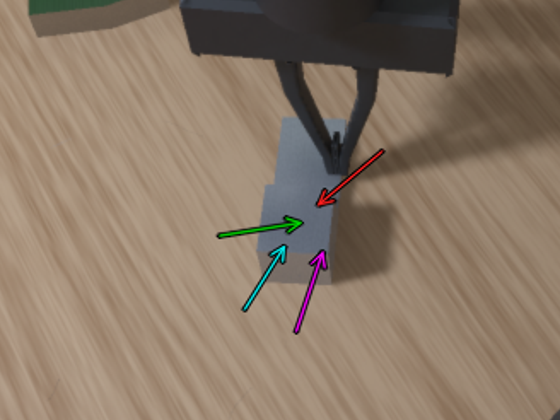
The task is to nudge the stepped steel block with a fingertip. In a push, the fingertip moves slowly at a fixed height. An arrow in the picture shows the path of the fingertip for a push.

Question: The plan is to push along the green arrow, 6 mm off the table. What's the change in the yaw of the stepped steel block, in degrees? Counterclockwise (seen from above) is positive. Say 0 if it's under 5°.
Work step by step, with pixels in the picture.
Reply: The push goes from (219, 235) to (300, 222).
In the picture, it goes mostly right.
The center of mass is at (302, 214). Projected to the push's height, it's at (303, 222).
The push's line passes through the center of mass.
Pushing right, through the center of mass, slides it with almost no turn.
Answer: 0
